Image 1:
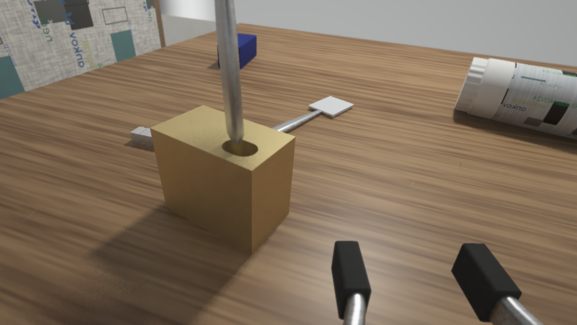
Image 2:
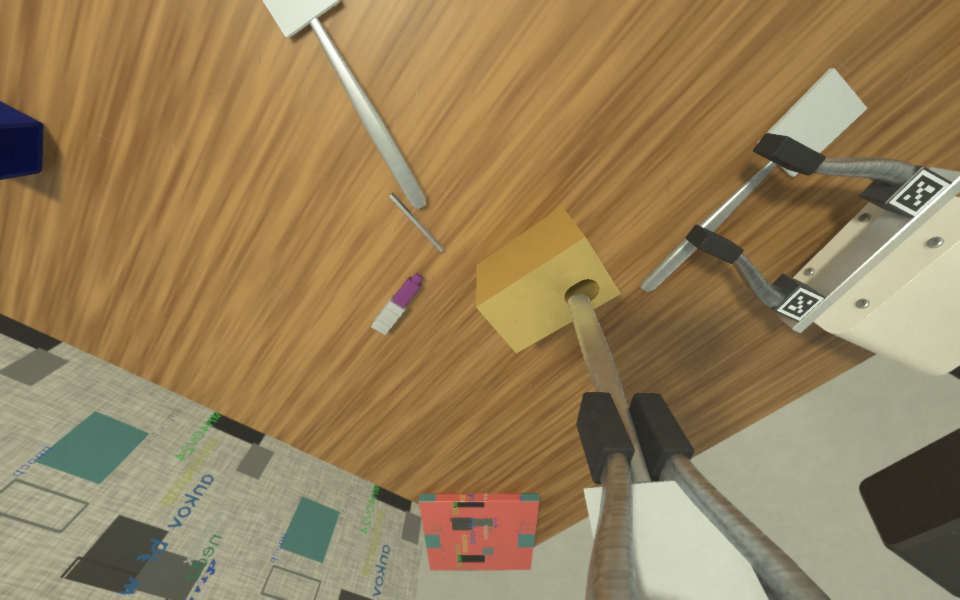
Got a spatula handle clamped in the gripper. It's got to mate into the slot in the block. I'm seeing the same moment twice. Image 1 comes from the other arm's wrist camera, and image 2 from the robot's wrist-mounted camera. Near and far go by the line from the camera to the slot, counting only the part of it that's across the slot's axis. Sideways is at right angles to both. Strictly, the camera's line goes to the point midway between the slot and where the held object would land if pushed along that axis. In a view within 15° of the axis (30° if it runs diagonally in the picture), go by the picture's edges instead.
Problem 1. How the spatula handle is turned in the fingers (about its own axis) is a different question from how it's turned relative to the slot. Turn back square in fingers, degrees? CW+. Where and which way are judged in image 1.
+15°

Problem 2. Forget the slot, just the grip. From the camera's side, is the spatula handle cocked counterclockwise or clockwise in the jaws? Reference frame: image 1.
counterclockwise

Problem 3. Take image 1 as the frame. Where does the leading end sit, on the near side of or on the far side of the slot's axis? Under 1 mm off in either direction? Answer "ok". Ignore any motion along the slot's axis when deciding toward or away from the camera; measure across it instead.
Far side

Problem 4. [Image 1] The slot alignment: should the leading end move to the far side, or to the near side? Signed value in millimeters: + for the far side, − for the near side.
-2

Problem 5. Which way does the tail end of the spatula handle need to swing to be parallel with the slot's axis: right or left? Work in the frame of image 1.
Right

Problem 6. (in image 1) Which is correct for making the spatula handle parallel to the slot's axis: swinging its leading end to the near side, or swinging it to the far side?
Far side

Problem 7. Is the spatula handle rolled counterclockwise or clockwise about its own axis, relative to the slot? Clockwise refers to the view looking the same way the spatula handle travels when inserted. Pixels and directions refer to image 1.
Clockwise

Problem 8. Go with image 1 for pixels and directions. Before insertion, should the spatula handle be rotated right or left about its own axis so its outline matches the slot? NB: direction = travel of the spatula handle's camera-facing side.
Right

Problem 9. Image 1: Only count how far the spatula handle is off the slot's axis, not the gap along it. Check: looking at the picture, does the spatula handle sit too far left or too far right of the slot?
Too far left

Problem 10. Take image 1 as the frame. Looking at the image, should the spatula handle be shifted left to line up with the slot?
No
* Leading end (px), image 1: [236, 140]
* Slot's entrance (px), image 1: [239, 147]
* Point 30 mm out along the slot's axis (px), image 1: [238, 83]
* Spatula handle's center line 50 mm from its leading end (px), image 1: [225, 20]
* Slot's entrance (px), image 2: [581, 293]
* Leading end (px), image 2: [576, 297]
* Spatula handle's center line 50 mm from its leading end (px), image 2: [601, 368]
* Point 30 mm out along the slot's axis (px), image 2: [599, 328]
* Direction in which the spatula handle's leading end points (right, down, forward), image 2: [0.05, -0.53, 0.85]
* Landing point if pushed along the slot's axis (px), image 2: [575, 295]
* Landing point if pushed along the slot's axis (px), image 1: [236, 144]
